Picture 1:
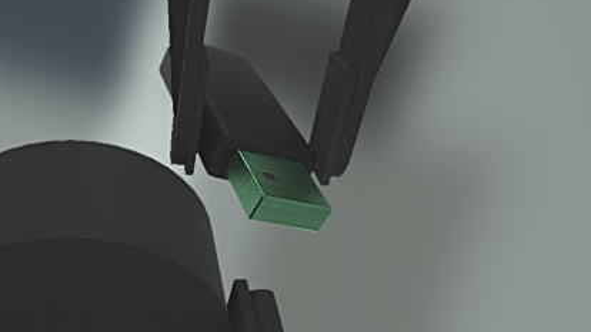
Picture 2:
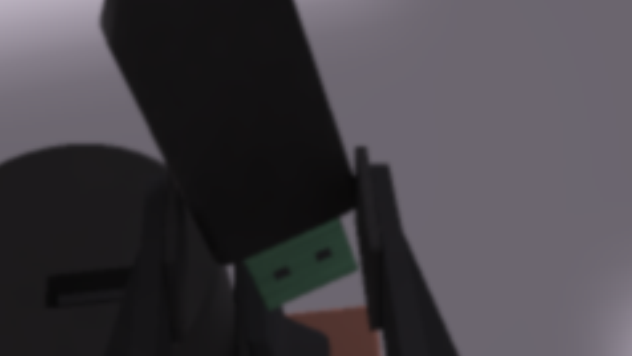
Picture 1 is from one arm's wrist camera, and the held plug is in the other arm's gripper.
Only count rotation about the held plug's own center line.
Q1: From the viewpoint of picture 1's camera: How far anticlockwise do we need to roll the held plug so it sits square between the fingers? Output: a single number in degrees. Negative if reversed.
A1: 17
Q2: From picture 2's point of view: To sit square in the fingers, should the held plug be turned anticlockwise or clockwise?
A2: clockwise
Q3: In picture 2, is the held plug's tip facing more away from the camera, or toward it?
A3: away
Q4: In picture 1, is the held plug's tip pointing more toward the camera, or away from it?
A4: toward
